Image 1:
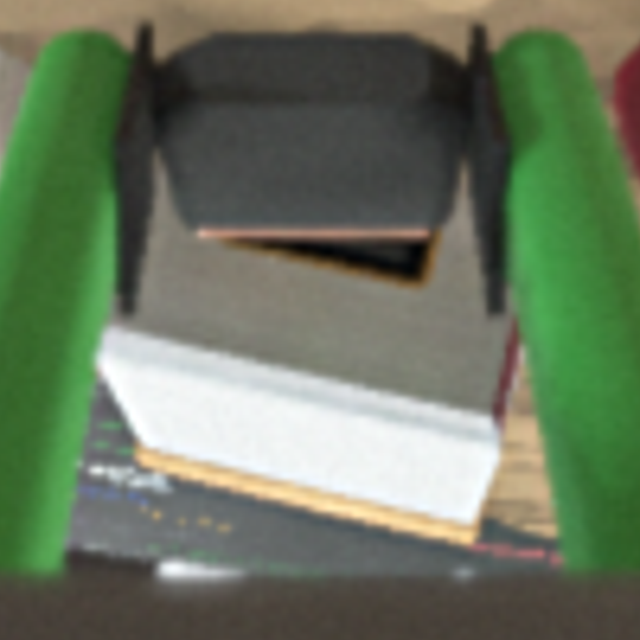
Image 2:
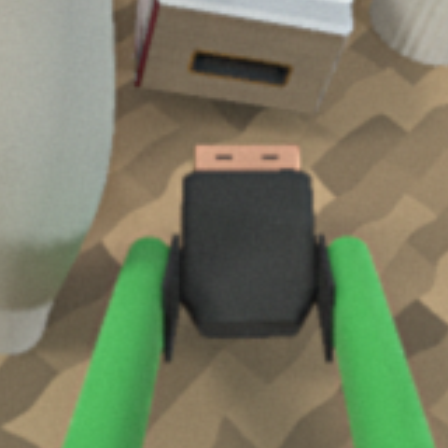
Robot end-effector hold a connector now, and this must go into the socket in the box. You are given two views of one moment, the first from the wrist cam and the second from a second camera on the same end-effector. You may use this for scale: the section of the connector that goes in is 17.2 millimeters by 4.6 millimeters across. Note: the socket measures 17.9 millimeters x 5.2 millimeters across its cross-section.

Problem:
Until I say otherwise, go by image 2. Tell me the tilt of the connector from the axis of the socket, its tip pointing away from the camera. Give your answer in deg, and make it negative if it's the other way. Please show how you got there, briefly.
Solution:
If it were straight, the connector would be seen about 49° from end-on
It's seen about 50° from end-on
Its back end leans 50 - 49 = 1° away from the camera, so its tip points toward the camera
Answer: -1
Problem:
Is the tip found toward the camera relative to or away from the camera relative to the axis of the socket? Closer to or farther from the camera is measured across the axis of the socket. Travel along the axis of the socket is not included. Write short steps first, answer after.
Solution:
Image 2: tip at (246, 153), socket at (240, 68)
Image 1: tip at (315, 209), socket at (328, 233)
Let g be the gap along the axis, d the offset away from image 2's camera, and s the offset to the right in image 2
s ≈ 0.8 mm
In image 2 it looks 14.0 mm out along the axis: 0.71 g + 0.71 d = 14.0
In image 1 it looks 1.8 mm out along the axis: 0.24 g + 0.97 d + 0.03 s = 1.8
Solving: g = 23.8 mm, d = -4.0 mm
Answer: toward
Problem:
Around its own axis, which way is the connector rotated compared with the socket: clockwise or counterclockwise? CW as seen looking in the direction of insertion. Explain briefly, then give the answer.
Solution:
Across its tip, its midline runs from (194, 153) to (298, 152)
Matched to the socket, that would run from (195, 145) to (296, 160)
So it's rolled about 14° counterclockwise
Answer: counterclockwise
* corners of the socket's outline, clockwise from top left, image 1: (235, 181), (436, 227), (422, 285), (220, 238)
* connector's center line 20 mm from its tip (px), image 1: (312, 132)
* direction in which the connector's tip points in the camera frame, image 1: [0.01, 0.32, 0.95]
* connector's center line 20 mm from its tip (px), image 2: (248, 252)
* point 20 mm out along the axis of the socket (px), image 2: (241, 151)
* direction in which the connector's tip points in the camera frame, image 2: [-0.01, -0.83, 0.56]
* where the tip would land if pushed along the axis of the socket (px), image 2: (244, 52)
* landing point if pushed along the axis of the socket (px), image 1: (319, 278)
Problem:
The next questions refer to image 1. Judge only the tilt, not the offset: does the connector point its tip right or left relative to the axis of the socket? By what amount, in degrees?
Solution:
0 deg
